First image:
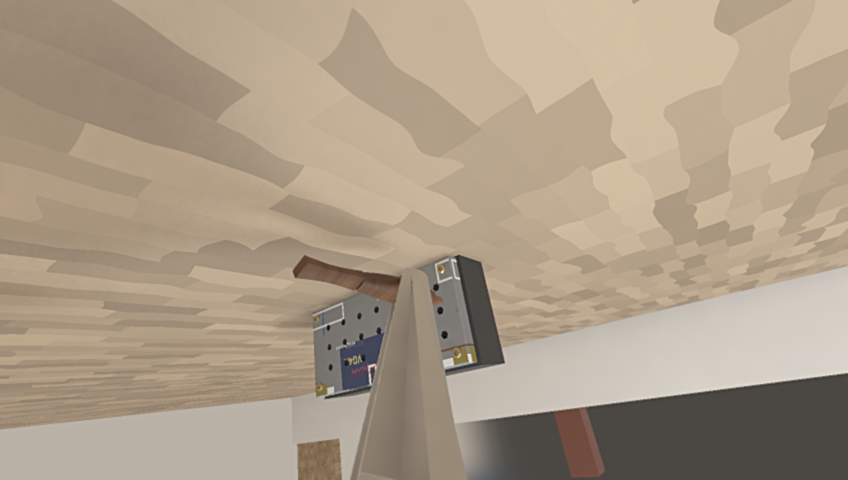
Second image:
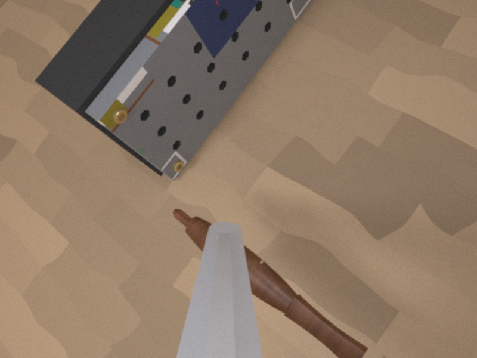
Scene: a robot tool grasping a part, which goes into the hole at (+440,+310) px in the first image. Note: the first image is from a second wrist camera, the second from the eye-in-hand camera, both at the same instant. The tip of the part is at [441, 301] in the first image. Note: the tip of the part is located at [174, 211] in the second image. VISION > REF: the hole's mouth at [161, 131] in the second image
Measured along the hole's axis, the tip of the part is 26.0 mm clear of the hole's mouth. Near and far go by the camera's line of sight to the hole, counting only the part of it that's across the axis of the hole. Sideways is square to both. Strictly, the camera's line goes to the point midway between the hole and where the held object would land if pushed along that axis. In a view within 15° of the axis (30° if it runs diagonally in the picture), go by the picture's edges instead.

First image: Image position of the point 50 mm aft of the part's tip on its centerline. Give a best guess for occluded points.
[351, 279]
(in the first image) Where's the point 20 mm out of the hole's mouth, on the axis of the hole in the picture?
[414, 307]
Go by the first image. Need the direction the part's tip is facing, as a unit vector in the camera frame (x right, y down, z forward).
[0.62, 0.27, 0.73]
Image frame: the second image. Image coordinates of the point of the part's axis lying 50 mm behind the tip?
[299, 311]
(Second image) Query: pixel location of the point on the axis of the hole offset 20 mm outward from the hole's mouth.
[201, 158]
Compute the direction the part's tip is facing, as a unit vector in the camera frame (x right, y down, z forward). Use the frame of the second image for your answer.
[-0.74, -0.52, 0.42]
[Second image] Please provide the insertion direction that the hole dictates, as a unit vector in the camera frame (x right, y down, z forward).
[-0.74, -0.49, 0.46]
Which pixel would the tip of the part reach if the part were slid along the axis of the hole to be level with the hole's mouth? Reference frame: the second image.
[123, 171]
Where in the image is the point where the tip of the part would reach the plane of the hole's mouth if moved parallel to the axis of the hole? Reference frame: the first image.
[473, 306]
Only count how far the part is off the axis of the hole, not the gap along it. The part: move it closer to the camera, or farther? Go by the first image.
Farther
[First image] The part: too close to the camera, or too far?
Too close
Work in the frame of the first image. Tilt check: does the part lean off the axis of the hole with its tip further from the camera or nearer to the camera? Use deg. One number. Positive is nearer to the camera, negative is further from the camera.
0
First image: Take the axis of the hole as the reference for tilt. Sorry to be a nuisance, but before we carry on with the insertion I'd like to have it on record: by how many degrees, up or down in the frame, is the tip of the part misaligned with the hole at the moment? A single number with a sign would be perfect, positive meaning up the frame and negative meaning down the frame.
-3°
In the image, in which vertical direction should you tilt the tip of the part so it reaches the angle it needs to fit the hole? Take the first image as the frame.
Up
